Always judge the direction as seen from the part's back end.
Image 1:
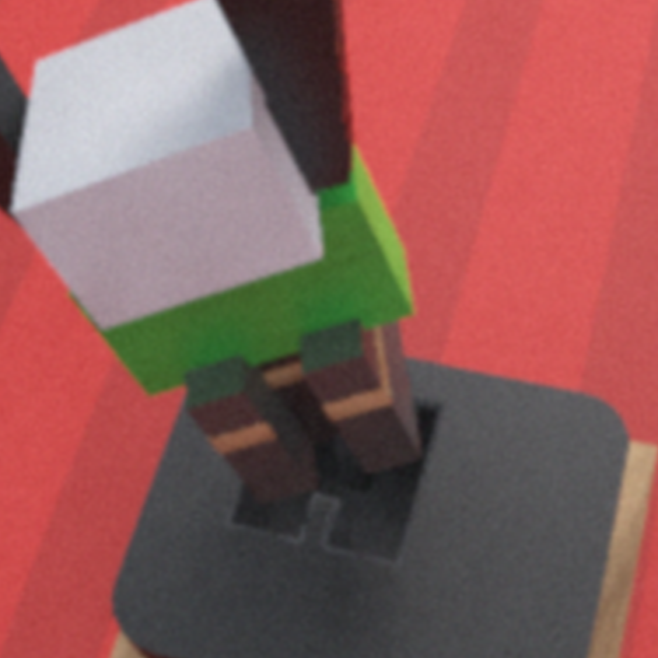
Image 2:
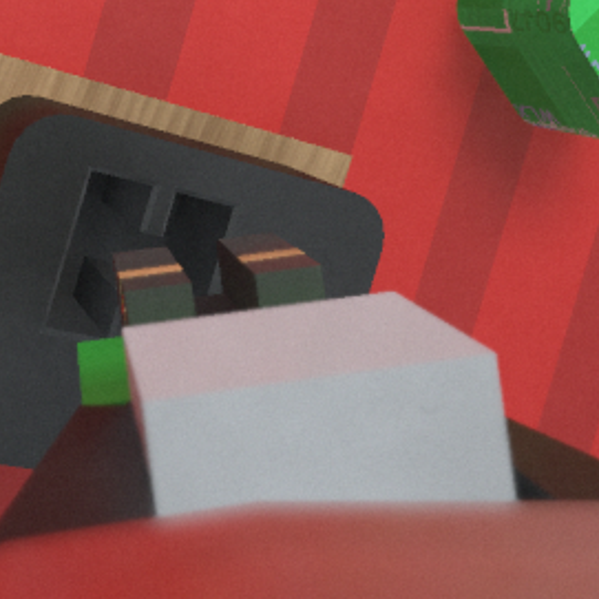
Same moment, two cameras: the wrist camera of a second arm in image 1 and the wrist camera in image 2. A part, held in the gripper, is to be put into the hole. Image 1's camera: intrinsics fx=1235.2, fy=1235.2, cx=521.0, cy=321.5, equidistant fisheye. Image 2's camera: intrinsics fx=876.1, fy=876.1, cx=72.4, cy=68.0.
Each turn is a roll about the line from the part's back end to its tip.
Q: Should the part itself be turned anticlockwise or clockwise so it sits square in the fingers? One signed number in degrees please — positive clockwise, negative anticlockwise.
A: 8
